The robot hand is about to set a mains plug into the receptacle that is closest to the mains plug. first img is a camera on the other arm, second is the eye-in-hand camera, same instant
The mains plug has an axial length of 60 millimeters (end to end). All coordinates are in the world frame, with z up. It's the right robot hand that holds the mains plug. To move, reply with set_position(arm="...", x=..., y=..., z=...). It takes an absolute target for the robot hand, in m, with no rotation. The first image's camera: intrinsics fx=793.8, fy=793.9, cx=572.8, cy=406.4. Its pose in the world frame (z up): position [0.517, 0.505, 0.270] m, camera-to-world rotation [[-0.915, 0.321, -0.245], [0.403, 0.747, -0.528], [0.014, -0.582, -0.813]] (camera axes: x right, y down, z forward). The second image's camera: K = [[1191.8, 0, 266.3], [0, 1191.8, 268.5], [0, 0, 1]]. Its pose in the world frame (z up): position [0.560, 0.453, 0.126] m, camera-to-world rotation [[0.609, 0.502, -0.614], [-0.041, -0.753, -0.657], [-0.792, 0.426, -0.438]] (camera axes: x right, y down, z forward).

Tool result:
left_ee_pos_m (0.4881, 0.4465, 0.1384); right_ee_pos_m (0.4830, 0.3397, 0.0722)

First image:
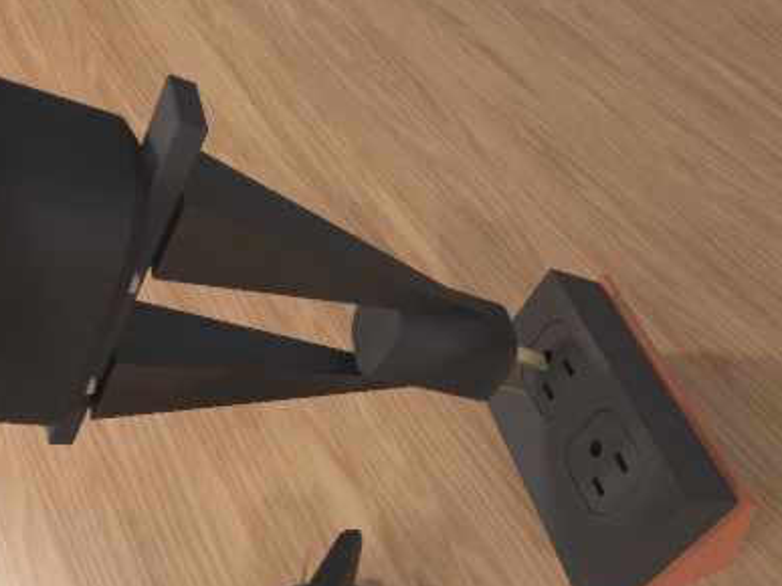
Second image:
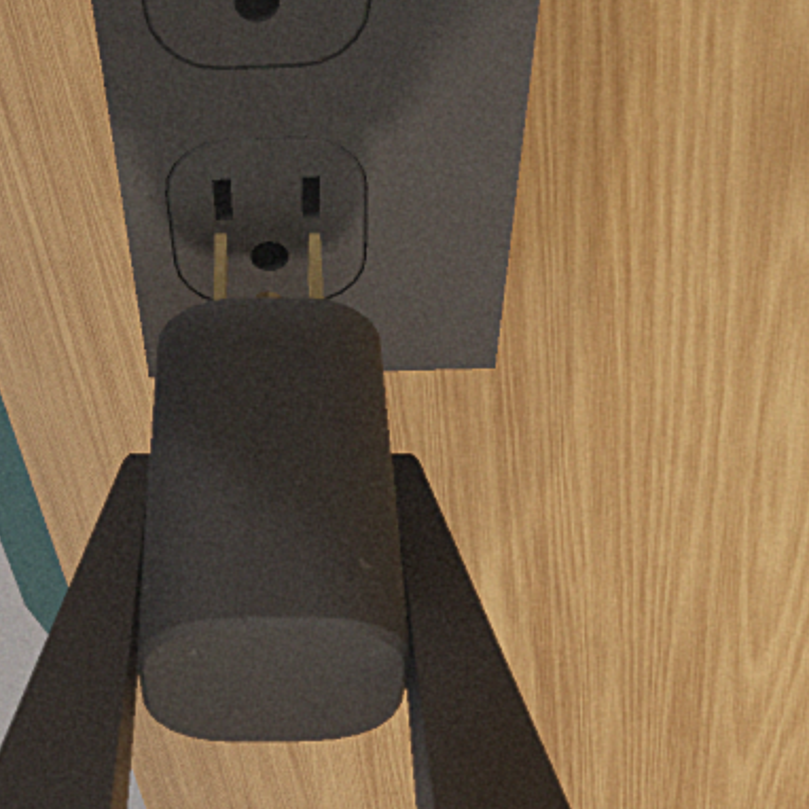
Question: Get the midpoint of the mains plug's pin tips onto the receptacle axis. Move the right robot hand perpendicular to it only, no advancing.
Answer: set_position(arm="right", x=0.4831, y=0.3402, z=0.0721)

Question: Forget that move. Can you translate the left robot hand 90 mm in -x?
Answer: set_position(arm="left", x=0.3981, y=0.4465, z=0.1384)
